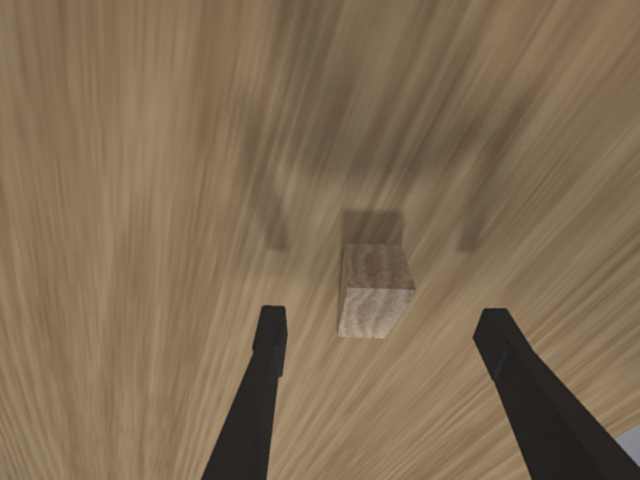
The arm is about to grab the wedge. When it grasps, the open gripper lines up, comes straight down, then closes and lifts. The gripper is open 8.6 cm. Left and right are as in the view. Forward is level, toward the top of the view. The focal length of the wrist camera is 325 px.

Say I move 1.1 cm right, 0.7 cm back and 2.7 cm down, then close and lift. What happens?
It's held firmly, and lifts cleanly.

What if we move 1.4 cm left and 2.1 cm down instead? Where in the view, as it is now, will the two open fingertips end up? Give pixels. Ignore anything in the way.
(264, 289) and (433, 291)

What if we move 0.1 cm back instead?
(287, 321) and (476, 324)

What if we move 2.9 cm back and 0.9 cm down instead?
(291, 346) and (456, 348)

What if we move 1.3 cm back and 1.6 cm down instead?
(291, 314) and (458, 317)

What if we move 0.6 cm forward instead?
(286, 311) and (480, 313)

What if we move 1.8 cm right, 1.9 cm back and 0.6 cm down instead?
(326, 338) and (498, 341)
